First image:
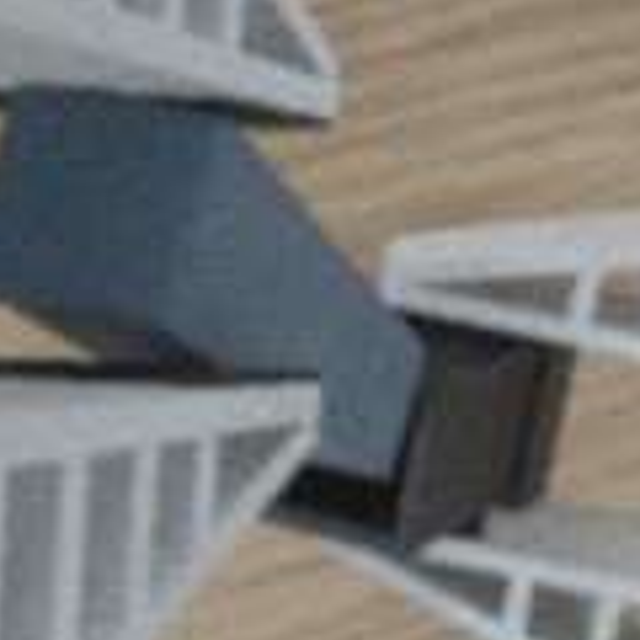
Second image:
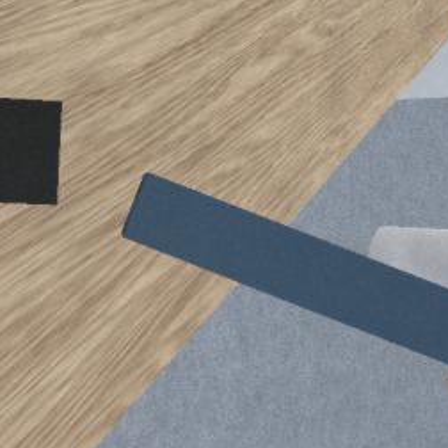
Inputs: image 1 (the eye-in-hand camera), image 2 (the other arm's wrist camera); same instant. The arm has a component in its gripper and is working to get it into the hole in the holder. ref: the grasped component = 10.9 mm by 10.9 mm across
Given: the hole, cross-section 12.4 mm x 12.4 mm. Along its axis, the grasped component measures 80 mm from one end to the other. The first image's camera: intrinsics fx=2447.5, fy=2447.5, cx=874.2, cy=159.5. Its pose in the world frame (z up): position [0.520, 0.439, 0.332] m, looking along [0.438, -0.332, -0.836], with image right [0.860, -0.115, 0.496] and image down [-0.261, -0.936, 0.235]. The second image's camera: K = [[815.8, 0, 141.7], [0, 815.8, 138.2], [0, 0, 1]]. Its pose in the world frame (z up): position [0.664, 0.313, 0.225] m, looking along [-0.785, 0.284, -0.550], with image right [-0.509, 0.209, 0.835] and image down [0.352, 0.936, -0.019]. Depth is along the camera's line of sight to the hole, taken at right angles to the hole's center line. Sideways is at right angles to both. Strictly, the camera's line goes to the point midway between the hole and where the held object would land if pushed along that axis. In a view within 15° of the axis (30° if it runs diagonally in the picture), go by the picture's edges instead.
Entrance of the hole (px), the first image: [336, 447]
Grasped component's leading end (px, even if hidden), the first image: [342, 398]
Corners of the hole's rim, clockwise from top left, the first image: [284, 360], [418, 396], [389, 534], [255, 497]
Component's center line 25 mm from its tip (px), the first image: [287, 354]
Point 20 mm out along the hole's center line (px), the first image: [239, 492]
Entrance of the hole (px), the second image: [58, 153]
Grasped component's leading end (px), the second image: [133, 202]
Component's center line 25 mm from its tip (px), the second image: [278, 258]
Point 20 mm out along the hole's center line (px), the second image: [177, 159]
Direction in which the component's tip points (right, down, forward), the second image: [-0.93, -0.36, 0.04]
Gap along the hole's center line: 12 mm
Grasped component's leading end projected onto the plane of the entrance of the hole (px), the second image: [56, 199]
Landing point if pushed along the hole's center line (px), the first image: [396, 375]
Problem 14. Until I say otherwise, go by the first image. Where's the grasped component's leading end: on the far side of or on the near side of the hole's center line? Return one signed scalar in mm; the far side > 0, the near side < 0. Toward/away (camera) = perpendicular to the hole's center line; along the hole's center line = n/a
-8
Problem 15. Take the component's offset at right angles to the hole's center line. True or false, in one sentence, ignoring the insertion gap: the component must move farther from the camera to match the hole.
True, it must move farther from the camera.
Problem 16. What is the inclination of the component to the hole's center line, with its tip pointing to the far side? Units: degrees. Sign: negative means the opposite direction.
18.2
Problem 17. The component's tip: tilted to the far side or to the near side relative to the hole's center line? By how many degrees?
18.2° to the far side
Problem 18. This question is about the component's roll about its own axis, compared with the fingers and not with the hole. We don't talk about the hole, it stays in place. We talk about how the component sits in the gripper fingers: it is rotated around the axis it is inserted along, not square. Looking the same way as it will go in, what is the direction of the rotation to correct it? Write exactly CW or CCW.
CCW
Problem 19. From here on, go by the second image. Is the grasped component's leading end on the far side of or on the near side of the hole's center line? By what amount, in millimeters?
4 mm to the near side
